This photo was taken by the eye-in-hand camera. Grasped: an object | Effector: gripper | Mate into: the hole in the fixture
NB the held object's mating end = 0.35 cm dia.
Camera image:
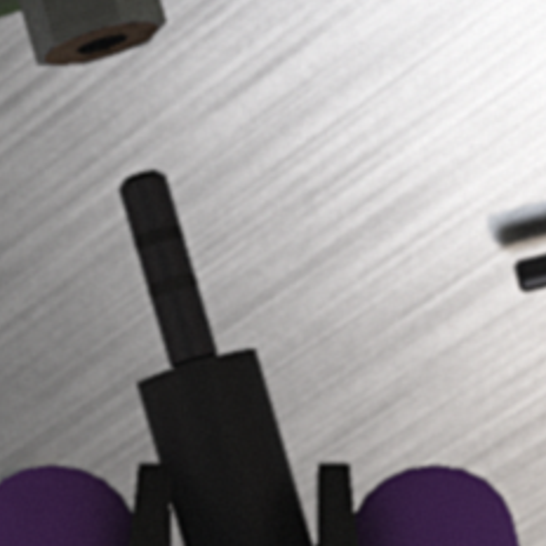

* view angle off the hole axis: 76 degrees
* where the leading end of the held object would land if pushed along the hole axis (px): x=102, y=43
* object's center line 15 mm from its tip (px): x=200, y=380
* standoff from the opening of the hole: 9.7 mm
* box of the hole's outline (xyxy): [75, 33, 128, 53]
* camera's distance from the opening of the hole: 15.3 cm
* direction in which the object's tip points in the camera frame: [-0.28, -0.96, 0.06]
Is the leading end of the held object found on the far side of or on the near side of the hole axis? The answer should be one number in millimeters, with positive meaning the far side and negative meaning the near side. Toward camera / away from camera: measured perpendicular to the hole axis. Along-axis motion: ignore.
0.0
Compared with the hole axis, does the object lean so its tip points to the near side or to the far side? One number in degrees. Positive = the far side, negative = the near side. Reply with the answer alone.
0
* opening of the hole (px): x=101, y=43
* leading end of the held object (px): x=140, y=175
